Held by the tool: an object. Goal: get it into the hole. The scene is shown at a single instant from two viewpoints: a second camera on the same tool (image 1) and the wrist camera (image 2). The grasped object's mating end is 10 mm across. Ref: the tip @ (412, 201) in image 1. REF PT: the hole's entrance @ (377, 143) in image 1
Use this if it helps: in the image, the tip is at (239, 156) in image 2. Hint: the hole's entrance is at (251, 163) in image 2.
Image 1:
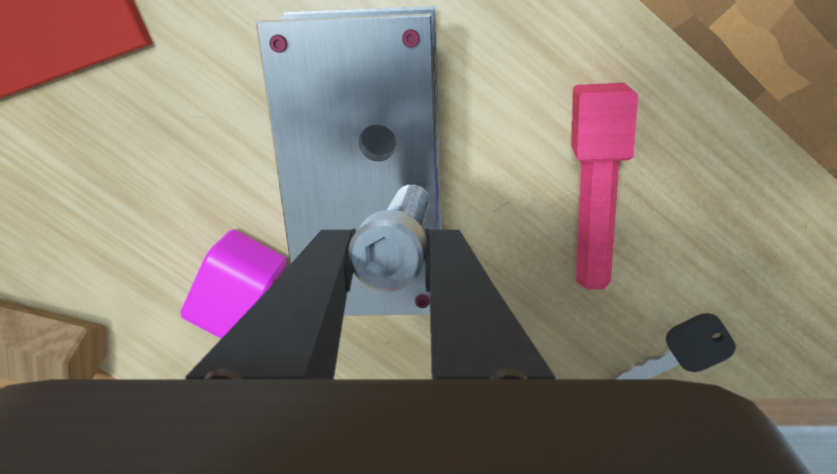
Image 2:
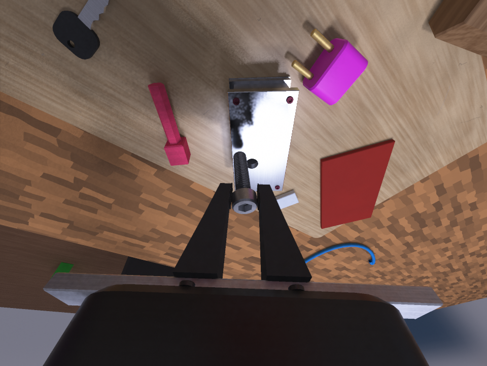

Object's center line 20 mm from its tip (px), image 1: (402, 221)
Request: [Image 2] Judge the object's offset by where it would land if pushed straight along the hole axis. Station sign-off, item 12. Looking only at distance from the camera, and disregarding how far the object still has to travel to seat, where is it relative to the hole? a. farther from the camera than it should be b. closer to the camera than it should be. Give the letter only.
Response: b
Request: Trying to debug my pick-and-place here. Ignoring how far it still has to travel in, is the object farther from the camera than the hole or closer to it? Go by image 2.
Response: Closer
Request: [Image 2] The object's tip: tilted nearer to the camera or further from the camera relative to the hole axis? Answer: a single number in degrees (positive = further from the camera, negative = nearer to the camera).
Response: -6
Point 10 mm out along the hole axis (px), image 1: (373, 153)
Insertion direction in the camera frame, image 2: [-0.01, -0.67, 0.74]
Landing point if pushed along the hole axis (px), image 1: (414, 190)
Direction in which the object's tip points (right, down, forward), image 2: [-0.08, -0.74, 0.66]
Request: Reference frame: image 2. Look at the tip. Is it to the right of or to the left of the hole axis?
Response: Left
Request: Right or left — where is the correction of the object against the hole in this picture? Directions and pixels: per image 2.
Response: Right
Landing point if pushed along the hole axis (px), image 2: (239, 149)
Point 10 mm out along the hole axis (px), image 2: (252, 171)
